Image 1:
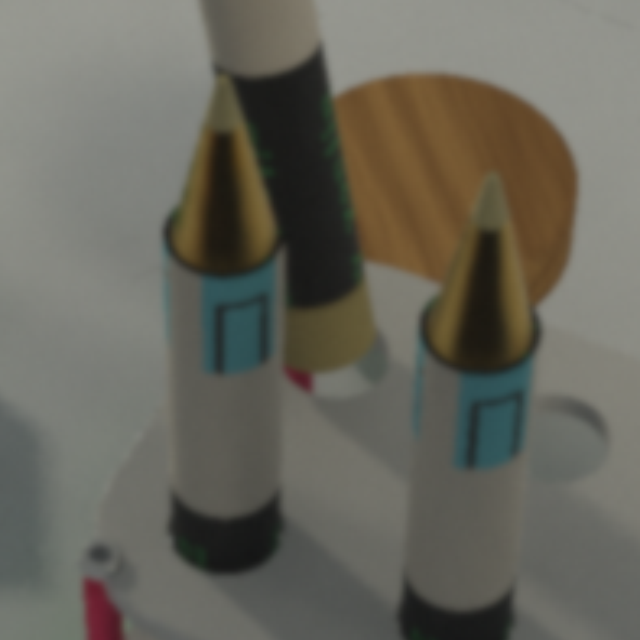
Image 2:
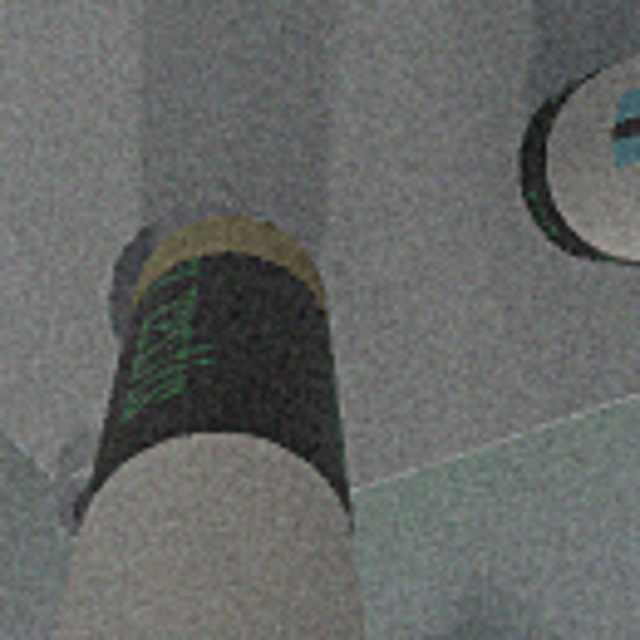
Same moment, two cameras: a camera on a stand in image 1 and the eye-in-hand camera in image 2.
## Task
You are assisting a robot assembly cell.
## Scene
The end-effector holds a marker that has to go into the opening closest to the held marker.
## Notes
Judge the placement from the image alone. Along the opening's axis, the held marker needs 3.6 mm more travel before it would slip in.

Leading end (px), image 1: x=325, y=343
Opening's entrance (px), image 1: x=335, y=355
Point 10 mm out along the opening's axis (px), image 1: x=336, y=307
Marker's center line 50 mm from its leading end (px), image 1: x=264, y=42
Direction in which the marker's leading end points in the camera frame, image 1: [0.10, 0.77, 0.63]
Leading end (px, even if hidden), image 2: x=231, y=306
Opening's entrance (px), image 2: x=209, y=300
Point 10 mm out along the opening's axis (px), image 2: x=206, y=304
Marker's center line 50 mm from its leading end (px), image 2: x=216, y=566
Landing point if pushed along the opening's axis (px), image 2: x=231, y=305
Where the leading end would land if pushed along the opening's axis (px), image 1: x=324, y=360

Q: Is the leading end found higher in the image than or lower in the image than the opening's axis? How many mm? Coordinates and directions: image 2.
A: 0 mm

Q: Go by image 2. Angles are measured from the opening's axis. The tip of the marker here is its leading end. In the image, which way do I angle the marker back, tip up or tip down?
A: Tip down

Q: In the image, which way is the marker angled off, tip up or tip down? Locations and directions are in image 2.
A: Tip up

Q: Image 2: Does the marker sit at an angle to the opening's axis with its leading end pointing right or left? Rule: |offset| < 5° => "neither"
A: neither

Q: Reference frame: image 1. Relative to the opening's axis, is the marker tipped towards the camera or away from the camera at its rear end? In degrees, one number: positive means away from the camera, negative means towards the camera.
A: +9

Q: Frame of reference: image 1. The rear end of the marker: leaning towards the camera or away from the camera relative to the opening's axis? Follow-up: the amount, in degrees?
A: Away, 9°
